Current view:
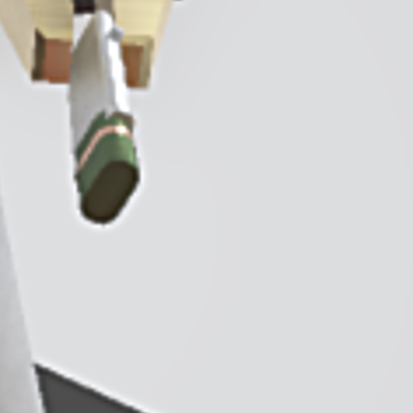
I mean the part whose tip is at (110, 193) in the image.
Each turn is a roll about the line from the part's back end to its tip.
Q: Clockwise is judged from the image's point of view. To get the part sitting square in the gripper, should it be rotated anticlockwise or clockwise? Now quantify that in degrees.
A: Anticlockwise, 23.5 degrees
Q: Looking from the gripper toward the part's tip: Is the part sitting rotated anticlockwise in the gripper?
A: Yes
